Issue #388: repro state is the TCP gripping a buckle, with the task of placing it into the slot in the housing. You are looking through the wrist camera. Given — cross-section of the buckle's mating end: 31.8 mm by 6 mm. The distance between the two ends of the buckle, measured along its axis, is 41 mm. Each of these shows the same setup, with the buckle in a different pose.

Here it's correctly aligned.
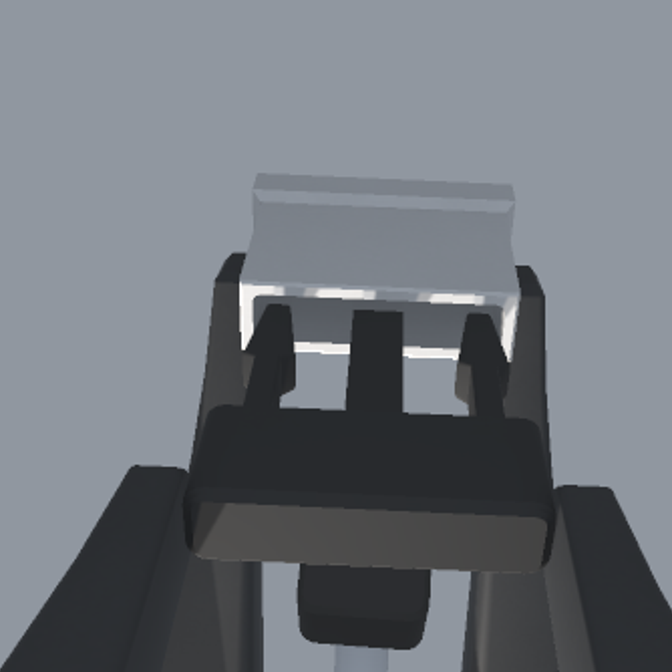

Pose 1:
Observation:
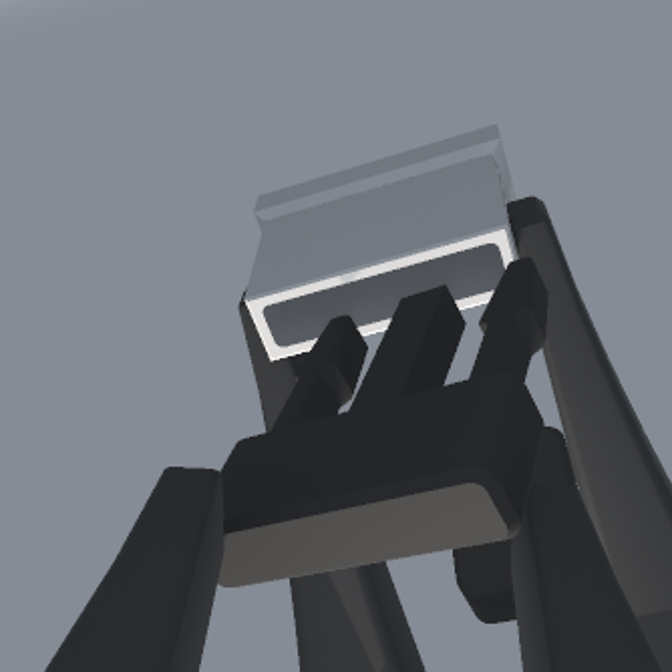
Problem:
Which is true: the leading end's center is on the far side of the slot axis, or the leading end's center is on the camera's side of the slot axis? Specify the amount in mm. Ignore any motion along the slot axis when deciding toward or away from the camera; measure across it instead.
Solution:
Camera's side, 2 mm

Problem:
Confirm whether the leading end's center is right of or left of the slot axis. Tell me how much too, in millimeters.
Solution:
Right, 7 mm

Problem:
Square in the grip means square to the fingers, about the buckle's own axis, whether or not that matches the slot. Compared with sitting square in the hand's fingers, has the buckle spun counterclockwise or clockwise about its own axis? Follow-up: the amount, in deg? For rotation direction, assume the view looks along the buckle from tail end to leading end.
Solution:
Counterclockwise, 30°

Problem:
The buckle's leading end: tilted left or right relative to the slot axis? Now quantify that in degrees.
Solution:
Right, 14°

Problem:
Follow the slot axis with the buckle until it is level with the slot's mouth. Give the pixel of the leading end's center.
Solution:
(433,282)

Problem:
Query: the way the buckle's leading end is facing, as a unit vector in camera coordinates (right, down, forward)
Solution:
[0.27, -0.63, 0.73]

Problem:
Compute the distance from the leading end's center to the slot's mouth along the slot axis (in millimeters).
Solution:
7 mm

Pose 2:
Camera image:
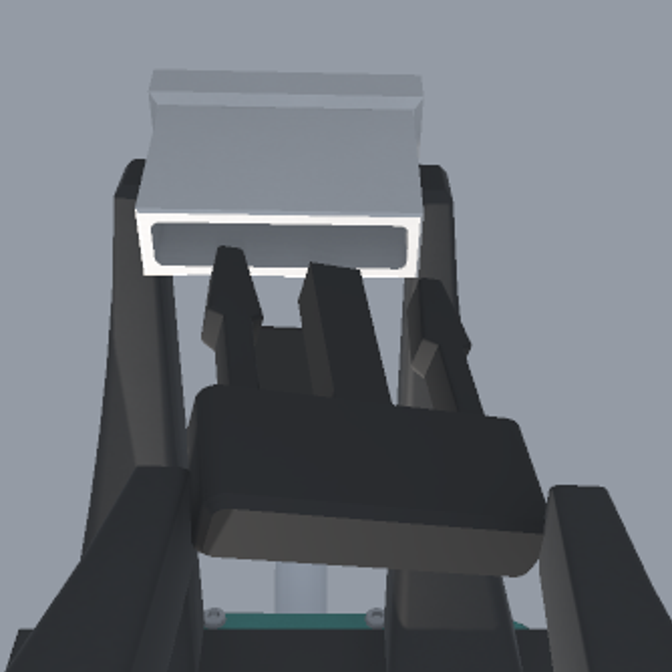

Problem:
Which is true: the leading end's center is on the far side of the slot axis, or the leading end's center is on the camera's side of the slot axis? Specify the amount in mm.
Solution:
0 mm

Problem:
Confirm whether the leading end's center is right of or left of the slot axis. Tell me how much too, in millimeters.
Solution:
Right, 6 mm

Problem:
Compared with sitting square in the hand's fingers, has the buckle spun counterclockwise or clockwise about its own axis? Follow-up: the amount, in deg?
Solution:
Clockwise, 15°

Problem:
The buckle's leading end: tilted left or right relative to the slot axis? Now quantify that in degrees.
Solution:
Left, 7°

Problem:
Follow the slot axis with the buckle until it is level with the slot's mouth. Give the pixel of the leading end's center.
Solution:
(328,249)

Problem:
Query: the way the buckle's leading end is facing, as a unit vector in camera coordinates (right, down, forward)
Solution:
[-0.15, -0.71, 0.69]

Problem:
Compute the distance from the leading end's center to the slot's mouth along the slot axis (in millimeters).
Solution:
7 mm
